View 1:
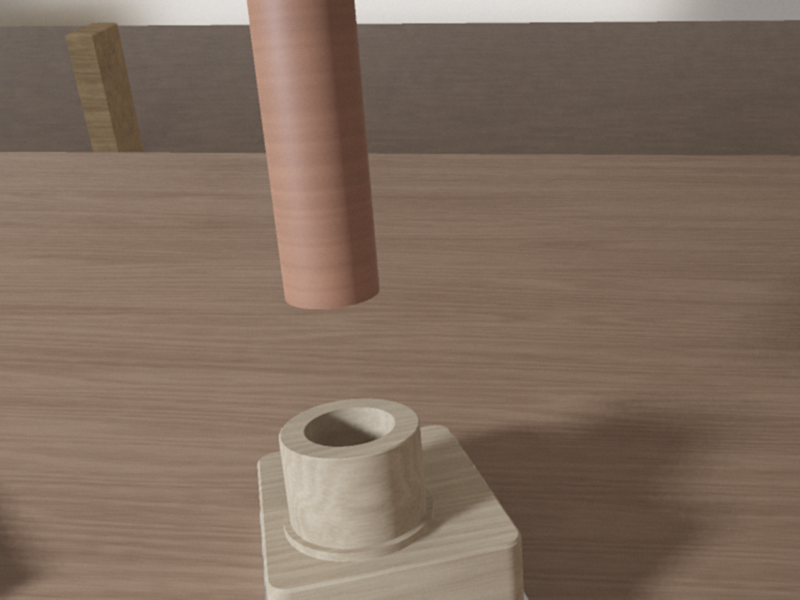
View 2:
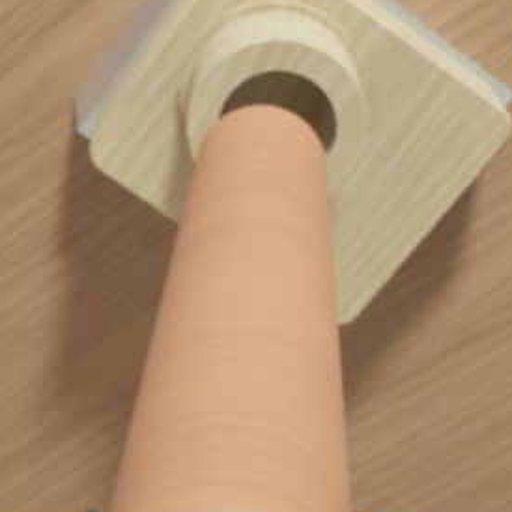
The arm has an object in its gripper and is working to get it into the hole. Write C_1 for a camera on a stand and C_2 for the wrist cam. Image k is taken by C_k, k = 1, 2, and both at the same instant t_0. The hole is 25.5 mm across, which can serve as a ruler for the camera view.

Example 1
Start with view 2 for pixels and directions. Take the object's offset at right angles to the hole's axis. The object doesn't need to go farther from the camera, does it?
Yes, it does.
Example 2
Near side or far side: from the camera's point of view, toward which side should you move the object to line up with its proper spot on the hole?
Far side
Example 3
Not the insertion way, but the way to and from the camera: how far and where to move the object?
5 mm farther from the camera
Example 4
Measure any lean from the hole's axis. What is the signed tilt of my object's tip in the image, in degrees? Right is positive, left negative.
3°
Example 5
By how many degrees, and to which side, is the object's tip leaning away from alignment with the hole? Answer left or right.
3 degrees, right
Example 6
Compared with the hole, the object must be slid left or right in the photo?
Right
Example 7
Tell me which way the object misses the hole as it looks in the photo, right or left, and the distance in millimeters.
Left, 4 millimeters
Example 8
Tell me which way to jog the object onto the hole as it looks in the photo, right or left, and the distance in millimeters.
Right, 4 millimeters
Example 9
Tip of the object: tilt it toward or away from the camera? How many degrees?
Toward, 3°
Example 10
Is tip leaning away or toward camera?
away
